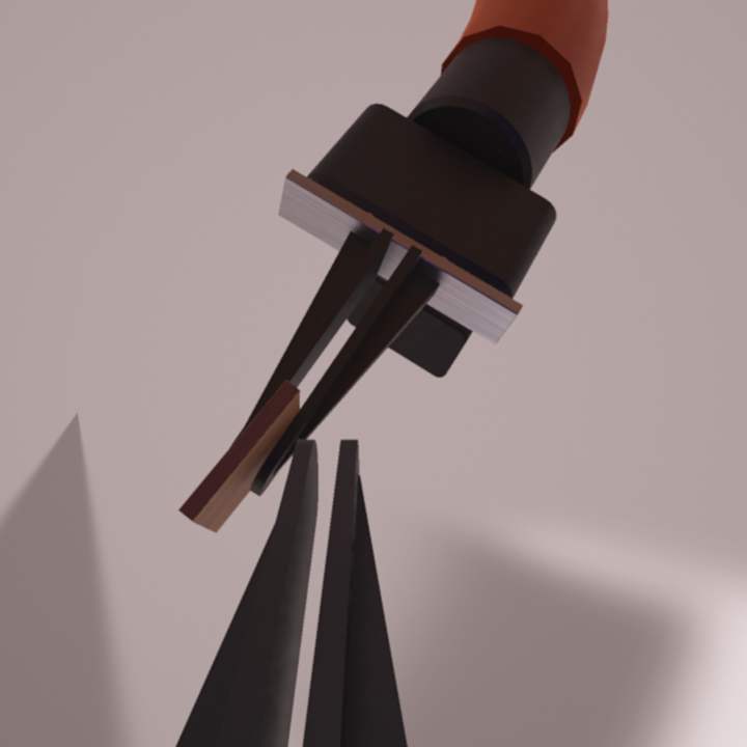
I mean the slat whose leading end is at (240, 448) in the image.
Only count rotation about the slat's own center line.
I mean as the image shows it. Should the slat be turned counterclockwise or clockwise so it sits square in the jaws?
counterclockwise
